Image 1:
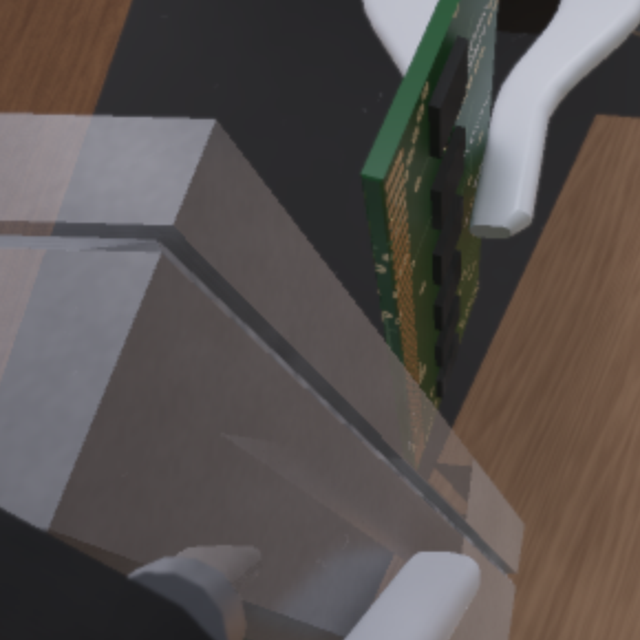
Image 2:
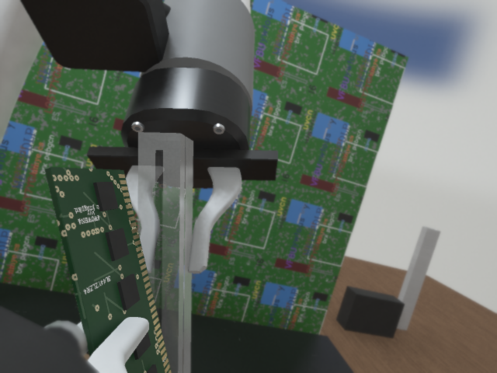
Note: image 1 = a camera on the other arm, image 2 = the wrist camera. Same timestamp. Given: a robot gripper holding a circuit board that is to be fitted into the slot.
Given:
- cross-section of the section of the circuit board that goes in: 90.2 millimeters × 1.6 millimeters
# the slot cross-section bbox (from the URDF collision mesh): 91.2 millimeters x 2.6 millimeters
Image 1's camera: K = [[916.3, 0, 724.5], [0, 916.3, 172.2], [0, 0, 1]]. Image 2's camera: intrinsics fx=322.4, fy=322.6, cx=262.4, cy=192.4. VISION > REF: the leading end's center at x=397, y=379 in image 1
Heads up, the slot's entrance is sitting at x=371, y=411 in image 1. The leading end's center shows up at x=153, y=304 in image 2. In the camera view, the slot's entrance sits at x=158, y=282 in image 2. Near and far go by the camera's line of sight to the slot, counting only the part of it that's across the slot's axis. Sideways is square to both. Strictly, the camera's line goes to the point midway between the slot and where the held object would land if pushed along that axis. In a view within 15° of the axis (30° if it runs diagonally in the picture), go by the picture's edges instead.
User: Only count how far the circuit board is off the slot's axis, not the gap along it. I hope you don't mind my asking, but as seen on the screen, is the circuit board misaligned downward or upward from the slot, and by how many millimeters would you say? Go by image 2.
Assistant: Downward, 6 mm
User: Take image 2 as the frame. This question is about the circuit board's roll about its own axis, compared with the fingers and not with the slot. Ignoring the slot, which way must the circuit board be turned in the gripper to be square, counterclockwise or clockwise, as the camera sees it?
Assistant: It must be turned clockwise in the gripper.
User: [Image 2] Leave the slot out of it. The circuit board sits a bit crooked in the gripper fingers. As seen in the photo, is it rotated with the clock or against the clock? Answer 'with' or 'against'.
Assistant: against
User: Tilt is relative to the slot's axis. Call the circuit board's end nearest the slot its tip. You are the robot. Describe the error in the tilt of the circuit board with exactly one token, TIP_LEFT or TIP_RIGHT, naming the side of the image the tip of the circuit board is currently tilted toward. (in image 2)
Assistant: TIP_RIGHT
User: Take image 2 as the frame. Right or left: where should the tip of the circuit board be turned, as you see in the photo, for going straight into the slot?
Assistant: left
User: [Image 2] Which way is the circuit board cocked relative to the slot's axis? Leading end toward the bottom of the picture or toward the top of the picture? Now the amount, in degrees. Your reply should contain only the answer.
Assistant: 0.5° up
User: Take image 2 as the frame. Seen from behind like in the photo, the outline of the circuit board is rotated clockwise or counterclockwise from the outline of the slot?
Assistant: counterclockwise
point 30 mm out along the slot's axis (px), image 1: x=429, y=170
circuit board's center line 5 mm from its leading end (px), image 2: x=146, y=310
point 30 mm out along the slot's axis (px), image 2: x=122, y=319
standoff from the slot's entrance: 5 mm
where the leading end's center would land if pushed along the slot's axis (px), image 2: x=158, y=298
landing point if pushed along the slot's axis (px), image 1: x=386, y=427
